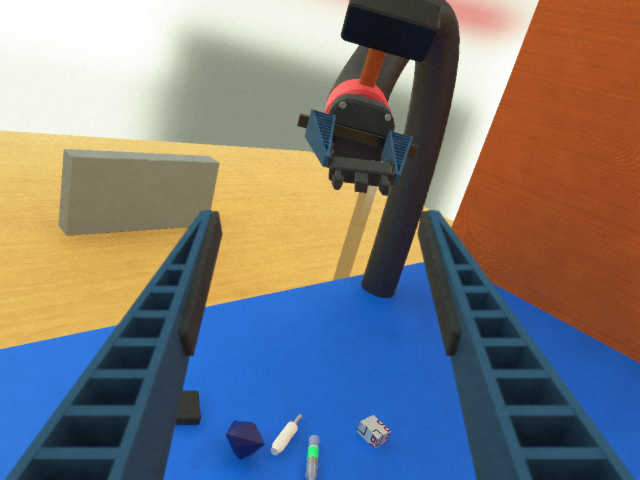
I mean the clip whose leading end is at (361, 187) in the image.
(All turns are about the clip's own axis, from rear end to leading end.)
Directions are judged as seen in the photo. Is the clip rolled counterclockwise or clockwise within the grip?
Counterclockwise
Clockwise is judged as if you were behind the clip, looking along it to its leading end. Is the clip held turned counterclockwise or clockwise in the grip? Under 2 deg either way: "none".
Clockwise
